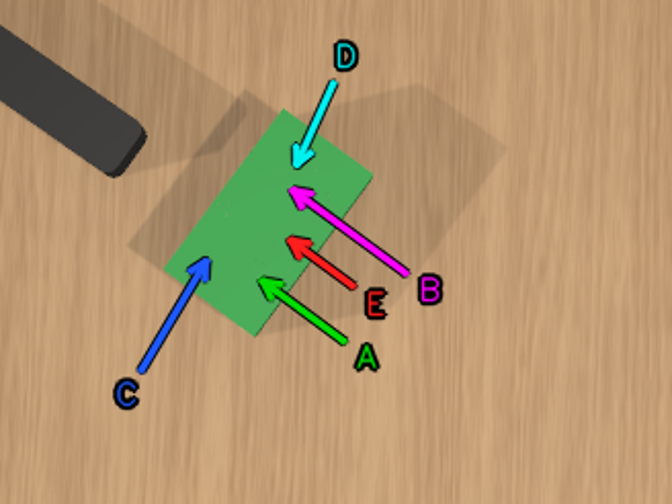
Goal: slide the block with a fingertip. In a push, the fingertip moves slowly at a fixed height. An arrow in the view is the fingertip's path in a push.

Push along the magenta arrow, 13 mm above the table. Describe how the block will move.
It slides, and turns counterclockwise by about 30° (seen from above).

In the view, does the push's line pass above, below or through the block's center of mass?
Above it

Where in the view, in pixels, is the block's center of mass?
(269, 224)

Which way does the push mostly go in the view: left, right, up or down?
left
